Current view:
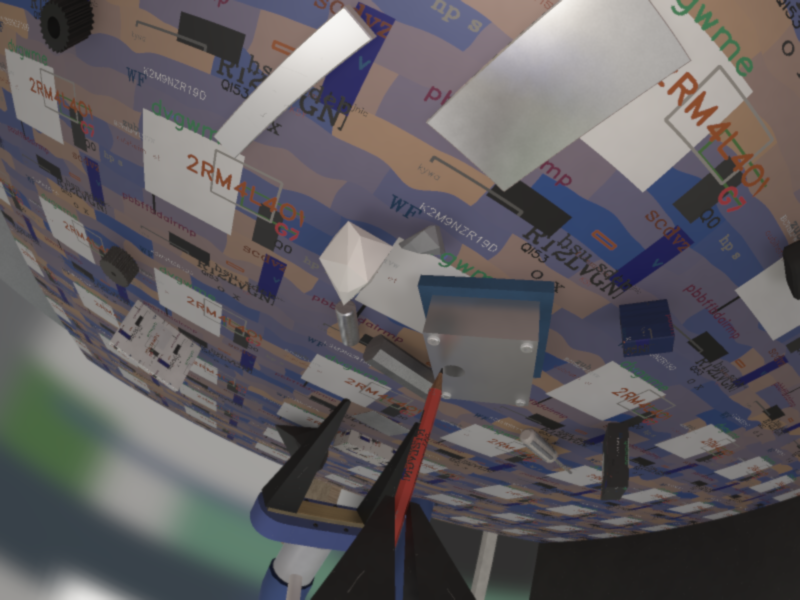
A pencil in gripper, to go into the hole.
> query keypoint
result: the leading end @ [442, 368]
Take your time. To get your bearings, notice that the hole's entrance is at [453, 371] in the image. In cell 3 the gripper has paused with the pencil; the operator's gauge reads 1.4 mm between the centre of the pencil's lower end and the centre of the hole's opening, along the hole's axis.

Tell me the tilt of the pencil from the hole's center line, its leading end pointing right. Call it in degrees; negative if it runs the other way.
3
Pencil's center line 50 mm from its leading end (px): [419, 445]
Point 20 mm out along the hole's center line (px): [447, 400]
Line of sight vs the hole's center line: 61°
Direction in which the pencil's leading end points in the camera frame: [0.29, -0.73, 0.62]
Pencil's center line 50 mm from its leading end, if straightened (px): [423, 446]
